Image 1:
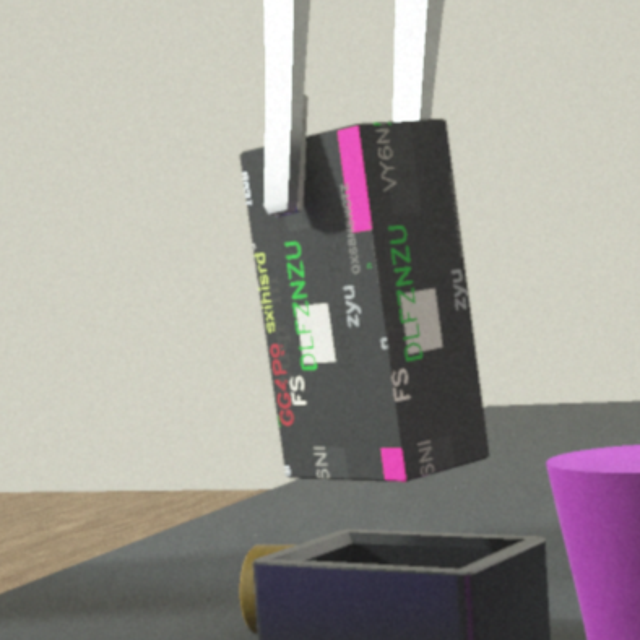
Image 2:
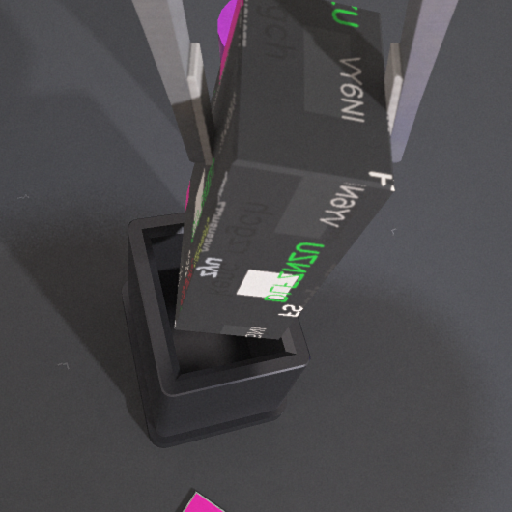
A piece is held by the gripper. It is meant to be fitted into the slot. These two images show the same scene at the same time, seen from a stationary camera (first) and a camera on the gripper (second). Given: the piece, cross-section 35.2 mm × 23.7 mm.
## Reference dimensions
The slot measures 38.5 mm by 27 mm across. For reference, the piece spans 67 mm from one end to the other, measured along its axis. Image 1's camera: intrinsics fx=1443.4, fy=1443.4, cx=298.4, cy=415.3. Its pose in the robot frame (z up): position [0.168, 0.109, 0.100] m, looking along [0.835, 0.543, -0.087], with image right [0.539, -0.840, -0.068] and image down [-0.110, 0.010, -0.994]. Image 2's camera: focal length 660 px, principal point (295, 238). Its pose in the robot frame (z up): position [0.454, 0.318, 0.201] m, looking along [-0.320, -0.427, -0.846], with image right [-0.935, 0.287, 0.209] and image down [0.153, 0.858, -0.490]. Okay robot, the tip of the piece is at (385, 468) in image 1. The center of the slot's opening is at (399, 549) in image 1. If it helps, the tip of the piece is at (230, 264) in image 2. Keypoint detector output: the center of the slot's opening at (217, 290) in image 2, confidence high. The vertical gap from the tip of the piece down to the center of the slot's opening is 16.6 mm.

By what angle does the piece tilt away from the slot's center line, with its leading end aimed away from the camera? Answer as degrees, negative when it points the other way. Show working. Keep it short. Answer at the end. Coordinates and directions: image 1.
If it were straight, the piece would be seen about 83° from end-on
It's seen about 82° from end-on
Its top leans 83 - 82 = 1° closer to the camera, so its leading end points farther from the camera
Final answer: 1

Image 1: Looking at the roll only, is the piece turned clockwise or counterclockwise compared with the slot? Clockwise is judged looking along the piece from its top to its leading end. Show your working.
Across its leading end, its midline runs from (345, 480) to (424, 458)
Matched to the slot, that would run from (358, 480) to (412, 458)
So it's rolled about 17° clockwise
Final answer: clockwise

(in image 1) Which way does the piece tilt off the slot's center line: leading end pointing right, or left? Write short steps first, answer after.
Leading end at (385, 468)
50 mm back along its center line: (352, 221)
If it were straight, that would be at (370, 220)
The difference has a component of 17.9 px left
At about 5.04 px/mm, that's 17.9 / 5.04 = 3.6 mm
Its top leans asin(3.6 / 50) = 4° that way, so its leading end points right
Final answer: right

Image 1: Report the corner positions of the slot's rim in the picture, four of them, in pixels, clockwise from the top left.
(284, 557), (351, 533), (514, 540), (454, 566)

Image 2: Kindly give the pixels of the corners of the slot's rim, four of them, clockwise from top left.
(150, 234), (248, 219), (287, 348), (181, 371)

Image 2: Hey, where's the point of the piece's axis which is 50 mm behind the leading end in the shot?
(285, 143)

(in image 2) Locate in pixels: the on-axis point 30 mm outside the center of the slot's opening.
(232, 232)

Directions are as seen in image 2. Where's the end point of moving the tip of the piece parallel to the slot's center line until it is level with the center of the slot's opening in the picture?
(222, 294)

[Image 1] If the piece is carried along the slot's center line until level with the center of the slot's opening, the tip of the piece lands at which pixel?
(391, 549)
